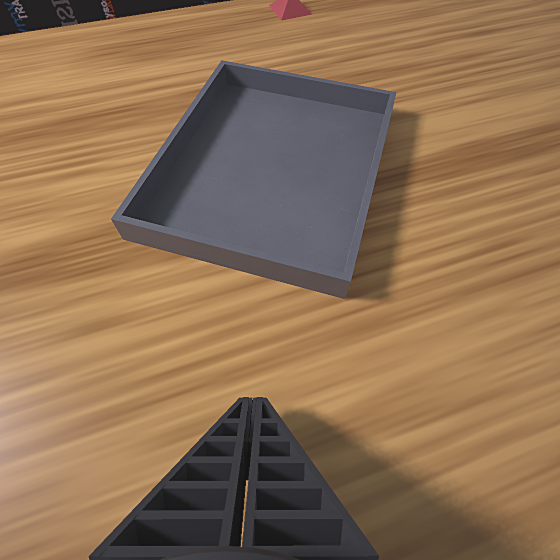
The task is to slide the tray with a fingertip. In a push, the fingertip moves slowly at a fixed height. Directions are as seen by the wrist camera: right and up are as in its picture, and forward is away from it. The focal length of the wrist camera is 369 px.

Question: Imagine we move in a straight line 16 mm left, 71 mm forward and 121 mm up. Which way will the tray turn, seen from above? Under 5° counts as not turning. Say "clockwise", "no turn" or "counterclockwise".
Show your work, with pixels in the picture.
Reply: The push goes from (253, 414) to (236, 175).
In the picture, it goes mostly up.
The center of mass is at (272, 164). Projected to the push's height, it's at (272, 159).
The push's line passes left of the center of mass.
Pushing up, left of the center of mass, turns it clockwise.
Answer: clockwise
